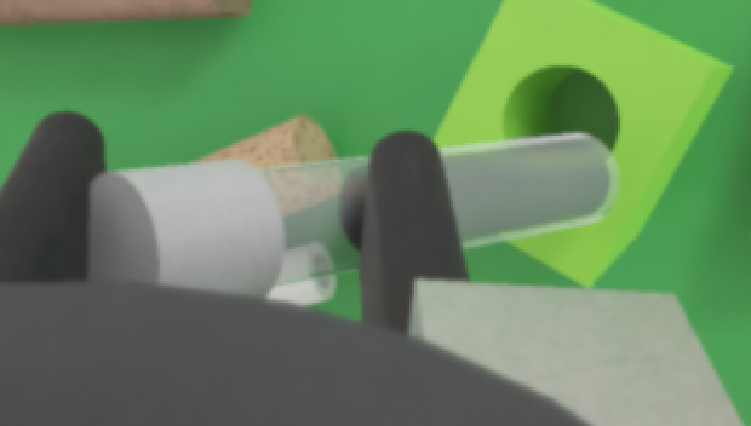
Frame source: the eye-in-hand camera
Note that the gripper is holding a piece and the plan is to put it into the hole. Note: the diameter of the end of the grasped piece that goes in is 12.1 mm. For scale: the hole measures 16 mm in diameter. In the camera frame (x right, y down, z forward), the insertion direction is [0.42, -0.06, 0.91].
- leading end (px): (584,177)
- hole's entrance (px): (560,122)
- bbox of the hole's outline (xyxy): [502, 64, 619, 180]
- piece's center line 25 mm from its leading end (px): (458,197)
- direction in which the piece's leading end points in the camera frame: [0.77, -0.07, 0.64]
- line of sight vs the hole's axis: 11 degrees
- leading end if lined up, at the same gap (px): (555,124)
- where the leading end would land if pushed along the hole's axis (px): (588,175)
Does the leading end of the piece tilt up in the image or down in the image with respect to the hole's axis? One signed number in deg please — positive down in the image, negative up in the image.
-2
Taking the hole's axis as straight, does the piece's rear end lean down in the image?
yes
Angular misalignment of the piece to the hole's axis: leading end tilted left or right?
right
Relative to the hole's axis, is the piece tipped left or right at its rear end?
left
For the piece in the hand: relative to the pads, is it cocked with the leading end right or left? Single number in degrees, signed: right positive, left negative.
+50
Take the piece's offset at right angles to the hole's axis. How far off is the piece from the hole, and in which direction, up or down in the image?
7.1 mm down
